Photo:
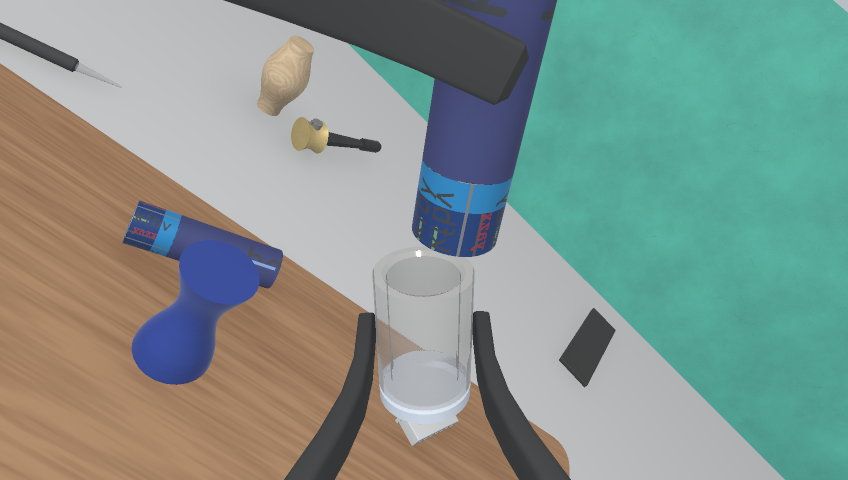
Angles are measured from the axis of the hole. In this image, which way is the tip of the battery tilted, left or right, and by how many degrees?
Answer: Left, 9 degrees
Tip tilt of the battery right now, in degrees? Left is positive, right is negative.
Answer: +9°
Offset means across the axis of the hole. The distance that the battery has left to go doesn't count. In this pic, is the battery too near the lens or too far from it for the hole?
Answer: Too near
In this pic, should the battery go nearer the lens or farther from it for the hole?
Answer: Farther
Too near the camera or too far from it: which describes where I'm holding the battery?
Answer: Too near the camera.
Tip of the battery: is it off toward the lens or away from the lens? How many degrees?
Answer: Away from the lens, 3°
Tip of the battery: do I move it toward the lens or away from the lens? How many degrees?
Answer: Toward the lens, 3°
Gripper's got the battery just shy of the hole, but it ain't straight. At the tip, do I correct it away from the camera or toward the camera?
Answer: Toward
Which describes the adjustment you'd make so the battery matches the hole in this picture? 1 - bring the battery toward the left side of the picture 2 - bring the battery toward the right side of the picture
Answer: 1
